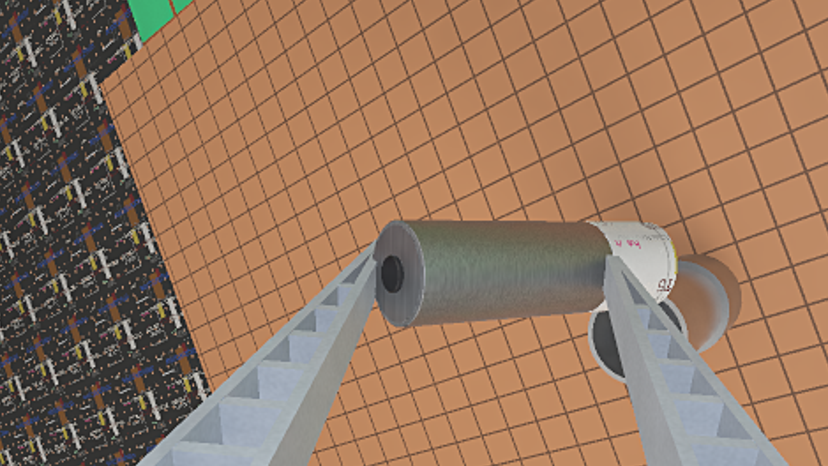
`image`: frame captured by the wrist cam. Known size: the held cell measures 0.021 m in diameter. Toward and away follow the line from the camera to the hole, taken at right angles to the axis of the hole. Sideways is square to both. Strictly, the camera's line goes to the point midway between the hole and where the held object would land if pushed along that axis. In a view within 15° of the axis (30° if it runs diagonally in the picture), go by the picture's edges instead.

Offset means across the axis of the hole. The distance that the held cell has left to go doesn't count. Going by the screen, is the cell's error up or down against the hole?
The error is up on the screen.
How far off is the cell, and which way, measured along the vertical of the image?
15.1 mm toward the top
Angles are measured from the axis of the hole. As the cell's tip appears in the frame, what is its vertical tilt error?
Tip tilted down
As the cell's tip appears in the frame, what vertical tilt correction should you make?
Tip tilted up
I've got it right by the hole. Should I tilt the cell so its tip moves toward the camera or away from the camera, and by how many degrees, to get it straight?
Tip away from the camera, 21°
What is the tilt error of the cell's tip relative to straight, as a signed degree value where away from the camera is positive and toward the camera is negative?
-21°
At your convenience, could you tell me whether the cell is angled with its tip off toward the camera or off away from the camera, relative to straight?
Toward
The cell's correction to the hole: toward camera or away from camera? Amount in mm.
Away from camera, 13.6 mm.
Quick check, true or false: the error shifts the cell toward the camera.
True
